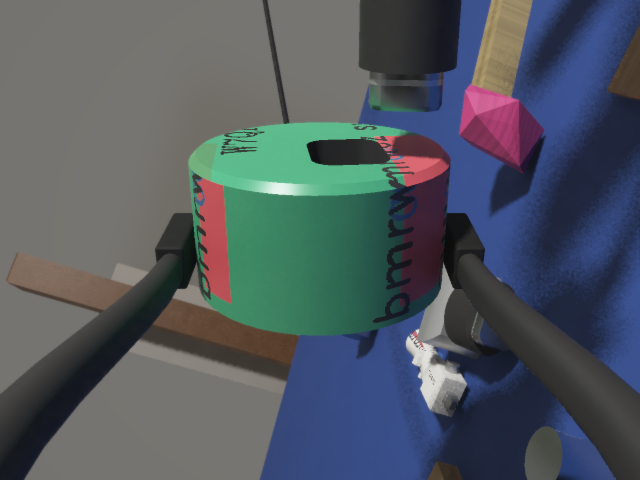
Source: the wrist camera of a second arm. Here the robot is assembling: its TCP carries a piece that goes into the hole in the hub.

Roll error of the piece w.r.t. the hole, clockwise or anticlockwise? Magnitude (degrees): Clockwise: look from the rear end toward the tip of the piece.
clockwise, 14°
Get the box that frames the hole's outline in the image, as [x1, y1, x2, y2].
[306, 138, 390, 165]
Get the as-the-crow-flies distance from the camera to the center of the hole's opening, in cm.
14.0 cm
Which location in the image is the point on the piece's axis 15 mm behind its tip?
(409, 29)
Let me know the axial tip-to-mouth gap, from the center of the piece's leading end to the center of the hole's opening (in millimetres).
10 mm
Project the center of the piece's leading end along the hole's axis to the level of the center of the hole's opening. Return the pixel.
(403, 150)
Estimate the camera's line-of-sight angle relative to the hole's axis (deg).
76°
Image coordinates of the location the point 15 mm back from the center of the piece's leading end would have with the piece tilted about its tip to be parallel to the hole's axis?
(409, 29)
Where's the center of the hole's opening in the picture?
(346, 151)
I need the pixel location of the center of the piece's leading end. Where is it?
(405, 102)
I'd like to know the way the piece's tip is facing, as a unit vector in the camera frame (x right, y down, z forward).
[0.01, 0.92, 0.38]
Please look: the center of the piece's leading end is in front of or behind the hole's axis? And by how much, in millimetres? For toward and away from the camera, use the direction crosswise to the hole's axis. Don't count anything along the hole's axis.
behind, 1 mm
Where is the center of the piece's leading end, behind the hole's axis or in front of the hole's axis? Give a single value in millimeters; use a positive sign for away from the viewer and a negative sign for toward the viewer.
1
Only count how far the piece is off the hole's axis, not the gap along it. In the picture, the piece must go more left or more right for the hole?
More left
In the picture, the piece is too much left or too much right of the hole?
Too much right
